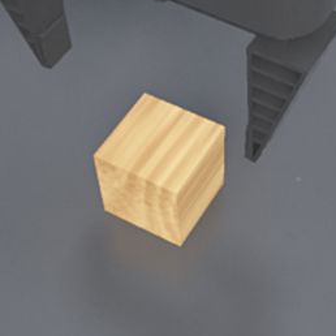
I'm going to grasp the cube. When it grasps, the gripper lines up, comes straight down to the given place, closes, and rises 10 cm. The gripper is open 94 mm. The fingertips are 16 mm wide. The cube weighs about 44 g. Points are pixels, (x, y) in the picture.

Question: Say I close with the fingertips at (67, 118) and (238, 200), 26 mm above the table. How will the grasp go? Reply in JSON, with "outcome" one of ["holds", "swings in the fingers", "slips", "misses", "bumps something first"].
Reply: {"outcome": "holds"}
